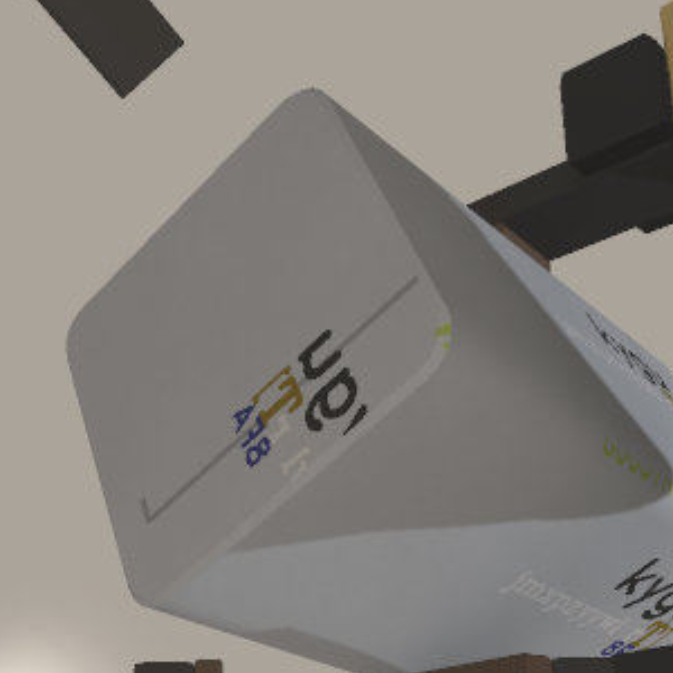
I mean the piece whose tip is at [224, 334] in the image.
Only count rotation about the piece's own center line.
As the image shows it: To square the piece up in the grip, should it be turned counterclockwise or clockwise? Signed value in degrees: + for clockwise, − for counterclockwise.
24
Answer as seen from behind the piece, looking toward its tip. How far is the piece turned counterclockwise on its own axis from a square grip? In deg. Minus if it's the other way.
-24
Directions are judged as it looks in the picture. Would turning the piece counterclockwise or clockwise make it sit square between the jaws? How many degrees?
clockwise, 24 degrees
